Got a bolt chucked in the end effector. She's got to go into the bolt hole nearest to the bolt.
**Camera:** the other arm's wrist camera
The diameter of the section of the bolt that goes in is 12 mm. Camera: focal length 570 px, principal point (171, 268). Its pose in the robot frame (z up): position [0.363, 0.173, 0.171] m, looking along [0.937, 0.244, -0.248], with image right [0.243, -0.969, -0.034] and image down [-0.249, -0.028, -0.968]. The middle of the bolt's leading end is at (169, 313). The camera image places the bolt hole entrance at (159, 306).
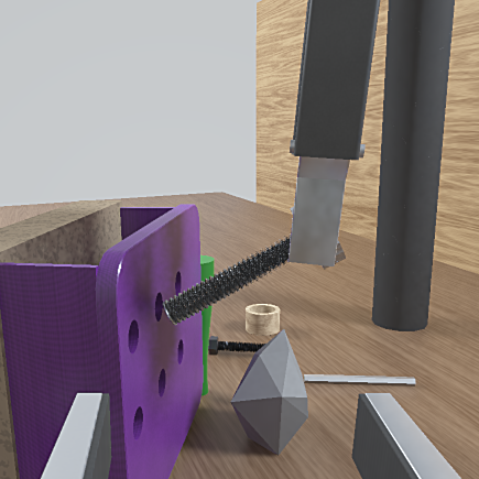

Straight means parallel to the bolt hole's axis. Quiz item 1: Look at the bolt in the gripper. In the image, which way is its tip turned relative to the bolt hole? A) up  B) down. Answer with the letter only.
B
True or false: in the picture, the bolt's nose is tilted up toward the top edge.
False
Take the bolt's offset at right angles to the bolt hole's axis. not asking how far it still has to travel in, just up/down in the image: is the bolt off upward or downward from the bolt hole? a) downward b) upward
a
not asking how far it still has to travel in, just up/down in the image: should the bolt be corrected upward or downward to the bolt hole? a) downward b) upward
b
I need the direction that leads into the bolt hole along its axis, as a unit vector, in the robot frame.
[0.00, 1.00, 0.00]
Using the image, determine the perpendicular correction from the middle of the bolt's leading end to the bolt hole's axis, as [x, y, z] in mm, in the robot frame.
[-0.1, 0.0, 3.1]
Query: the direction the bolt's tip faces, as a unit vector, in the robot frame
[-0.15, 0.86, -0.48]
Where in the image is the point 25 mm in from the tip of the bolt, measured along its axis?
(219, 286)
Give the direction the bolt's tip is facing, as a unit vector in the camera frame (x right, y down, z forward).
[-0.86, 0.48, 0.19]
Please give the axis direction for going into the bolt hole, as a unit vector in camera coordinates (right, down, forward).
[-0.97, -0.03, 0.24]
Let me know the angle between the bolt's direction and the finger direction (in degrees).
56
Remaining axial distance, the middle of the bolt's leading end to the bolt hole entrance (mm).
4.3 mm
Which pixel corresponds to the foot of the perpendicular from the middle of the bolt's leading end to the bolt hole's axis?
(168, 307)
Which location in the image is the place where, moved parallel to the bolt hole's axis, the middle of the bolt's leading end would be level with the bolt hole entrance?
(159, 313)
